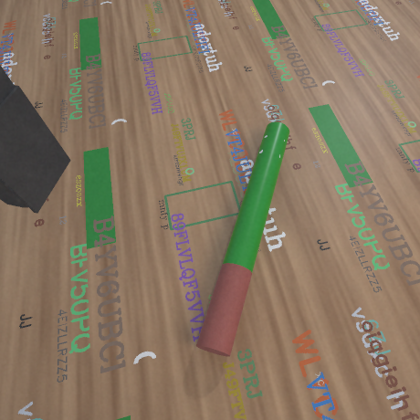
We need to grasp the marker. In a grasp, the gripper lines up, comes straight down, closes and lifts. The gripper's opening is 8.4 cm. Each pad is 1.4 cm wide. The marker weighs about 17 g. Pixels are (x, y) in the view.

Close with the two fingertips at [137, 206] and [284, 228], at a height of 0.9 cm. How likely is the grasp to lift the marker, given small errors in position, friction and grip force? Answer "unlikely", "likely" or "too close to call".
too close to call
